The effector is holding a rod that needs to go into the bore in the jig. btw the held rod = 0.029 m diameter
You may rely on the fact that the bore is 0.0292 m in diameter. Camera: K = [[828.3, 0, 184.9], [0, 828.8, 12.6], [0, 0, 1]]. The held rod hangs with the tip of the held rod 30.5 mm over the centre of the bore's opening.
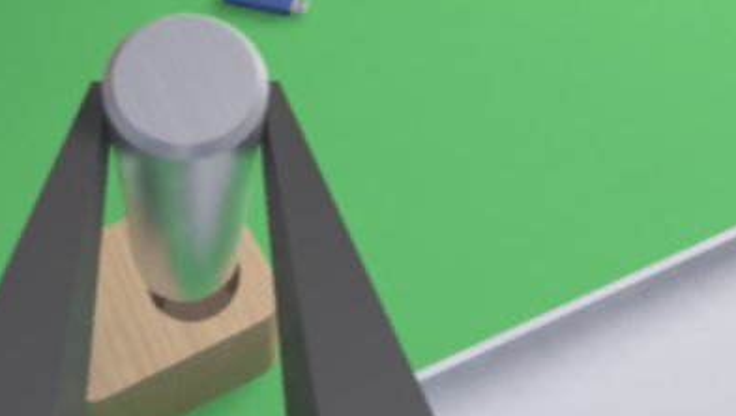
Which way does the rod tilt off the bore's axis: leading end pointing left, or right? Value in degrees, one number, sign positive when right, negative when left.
-3
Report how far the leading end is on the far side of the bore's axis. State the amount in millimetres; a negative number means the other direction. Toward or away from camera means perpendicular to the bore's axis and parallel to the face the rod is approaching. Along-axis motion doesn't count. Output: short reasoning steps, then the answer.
Leading end at [185, 248], bore at [192, 273]
Gap along the axis ≈ 30.5 mm
Pushed straight in, it lands at [193, 289]
Its miss has a component of 15.9 px towards the camera
Scale that way ≈ 3.26 px/mm
Offset = 15.9 / 3.26 = 4.9 mm
Answer: -4.9
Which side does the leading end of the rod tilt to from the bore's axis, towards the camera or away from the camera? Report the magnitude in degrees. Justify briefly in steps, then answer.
Leading end at [185, 248]
50 mm back along its center line: [185, 178]
If it were straight, that would be at [168, 157]
The difference has a component of 22.7 px towards the camera
At about 4.04 px/mm, that's 22.7 / 4.04 = 5.6 mm
Its upper end leans asin(5.6 / 50) = 6° that way, so its leading end points away from the camera
Answer: 6° away
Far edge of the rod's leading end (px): [177, 204]
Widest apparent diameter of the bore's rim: 97 px
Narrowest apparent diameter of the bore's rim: 93 px
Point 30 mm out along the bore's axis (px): [184, 231]
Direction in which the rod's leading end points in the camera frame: [0.00, 0.54, 0.84]
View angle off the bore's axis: 22°
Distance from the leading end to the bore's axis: 4.9 mm
